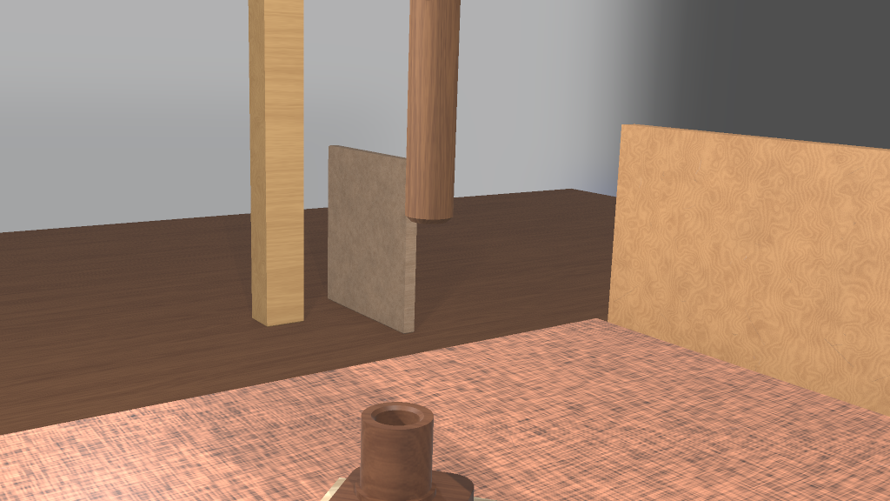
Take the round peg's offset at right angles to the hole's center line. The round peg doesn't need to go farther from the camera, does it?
Yes, it does.
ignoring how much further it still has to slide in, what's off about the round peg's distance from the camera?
it's too close
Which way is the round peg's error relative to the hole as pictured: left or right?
Right
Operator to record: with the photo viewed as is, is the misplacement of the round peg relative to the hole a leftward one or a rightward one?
Rightward
